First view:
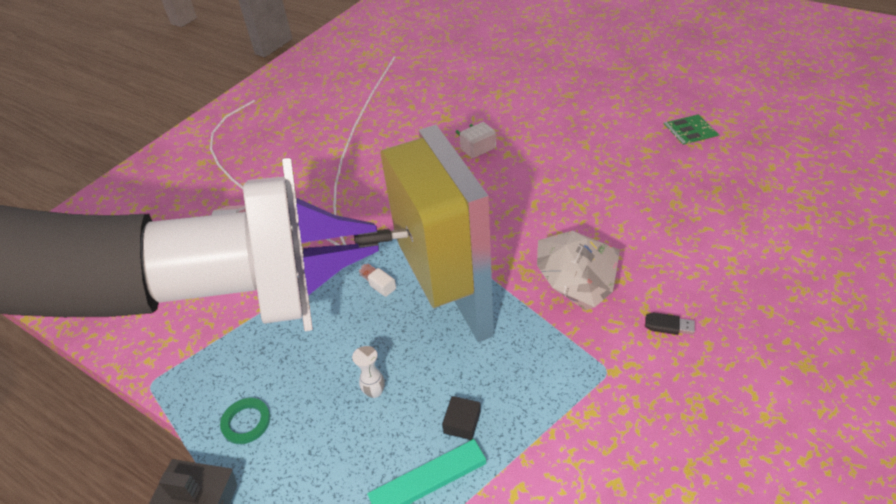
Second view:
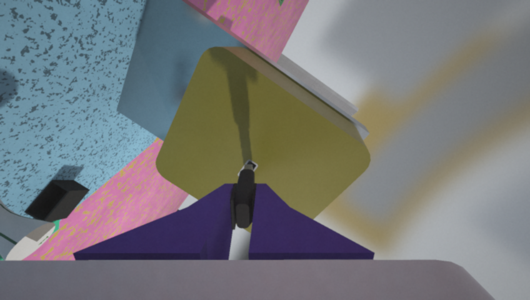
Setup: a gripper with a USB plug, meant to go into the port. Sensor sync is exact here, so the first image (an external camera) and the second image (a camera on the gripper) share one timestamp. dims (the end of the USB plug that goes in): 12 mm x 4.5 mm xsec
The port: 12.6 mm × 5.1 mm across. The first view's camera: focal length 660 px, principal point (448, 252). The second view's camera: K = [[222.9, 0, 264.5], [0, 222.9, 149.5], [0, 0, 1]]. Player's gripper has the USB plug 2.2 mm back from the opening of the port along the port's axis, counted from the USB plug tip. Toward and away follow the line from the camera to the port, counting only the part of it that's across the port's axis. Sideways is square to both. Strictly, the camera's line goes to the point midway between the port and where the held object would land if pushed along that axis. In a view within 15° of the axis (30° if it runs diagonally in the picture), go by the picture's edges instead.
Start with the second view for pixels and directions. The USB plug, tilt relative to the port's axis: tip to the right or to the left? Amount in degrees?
8 deg left
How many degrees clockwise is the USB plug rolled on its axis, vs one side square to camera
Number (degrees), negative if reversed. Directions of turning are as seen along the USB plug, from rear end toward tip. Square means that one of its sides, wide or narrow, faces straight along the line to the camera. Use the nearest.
-9
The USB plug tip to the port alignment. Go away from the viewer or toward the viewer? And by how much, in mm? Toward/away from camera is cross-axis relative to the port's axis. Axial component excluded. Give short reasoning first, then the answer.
The second view: tip at (248, 173), port at (247, 170)
The first view: tip at (406, 233), port at (409, 233)
Let g be the gap along the axis, d the offset away from the second view's camera, and s the offset to the right in the second view
s ≈ 1.6 mm
In the second view it looks 1.4 mm out along the axis: 0.56 g + 0.83 d - 0.01 s = 1.4
In the first view it looks 2.0 mm out along the axis: 0.98 g - 0.14 d - 0.11 s = 2.0
Solving: g = 2.2 mm, d = 0.2 mm
Answer: 0.2 mm toward
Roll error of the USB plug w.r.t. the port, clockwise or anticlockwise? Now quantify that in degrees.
33 deg anticlockwise
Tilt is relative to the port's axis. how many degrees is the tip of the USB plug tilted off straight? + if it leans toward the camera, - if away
-9°
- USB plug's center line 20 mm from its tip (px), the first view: (380, 236)
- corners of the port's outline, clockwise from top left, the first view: (406, 226), (411, 236), (412, 241), (406, 230)
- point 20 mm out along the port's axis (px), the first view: (384, 242)
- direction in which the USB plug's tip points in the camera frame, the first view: [0.97, -0.12, 0.20]
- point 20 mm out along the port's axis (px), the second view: (237, 189)
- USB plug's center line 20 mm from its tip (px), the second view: (246, 191)
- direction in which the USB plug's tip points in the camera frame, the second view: [0.00, -0.35, 0.94]
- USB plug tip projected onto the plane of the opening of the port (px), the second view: (249, 171)
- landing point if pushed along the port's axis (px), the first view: (409, 232)
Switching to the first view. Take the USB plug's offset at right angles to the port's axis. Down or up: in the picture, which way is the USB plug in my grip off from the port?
up
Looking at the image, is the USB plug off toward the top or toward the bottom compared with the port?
It's off toward the top of the image.
